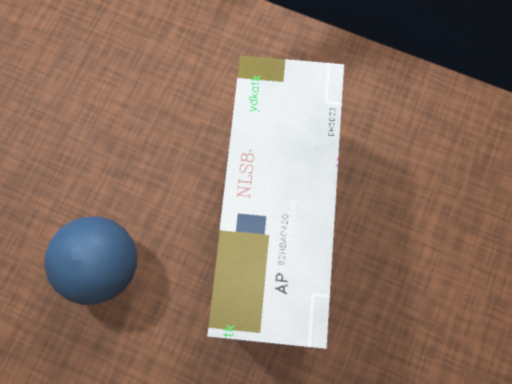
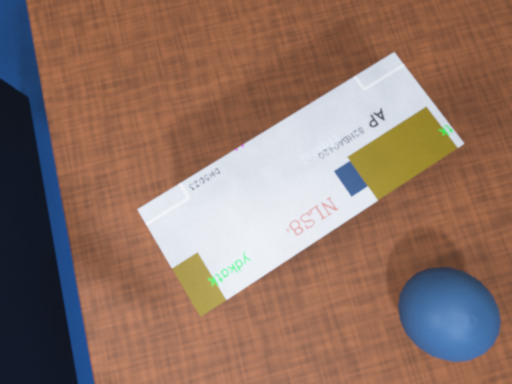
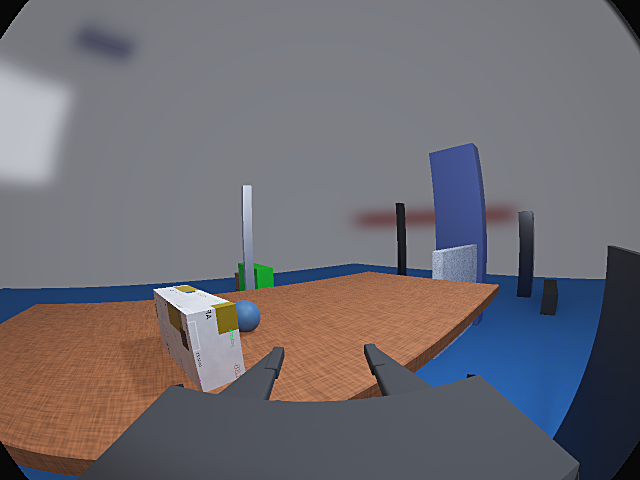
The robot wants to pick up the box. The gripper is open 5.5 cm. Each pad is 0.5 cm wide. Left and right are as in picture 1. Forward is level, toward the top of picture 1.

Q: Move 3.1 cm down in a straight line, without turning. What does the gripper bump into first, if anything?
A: Nothing
